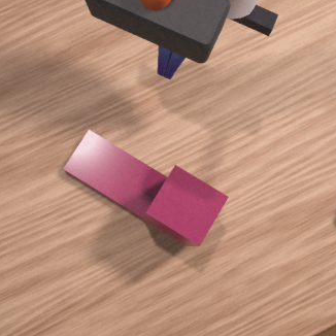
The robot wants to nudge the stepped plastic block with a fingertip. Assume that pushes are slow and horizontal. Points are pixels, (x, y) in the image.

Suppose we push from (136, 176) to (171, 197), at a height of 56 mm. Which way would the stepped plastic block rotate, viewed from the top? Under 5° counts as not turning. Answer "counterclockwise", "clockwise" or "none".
none
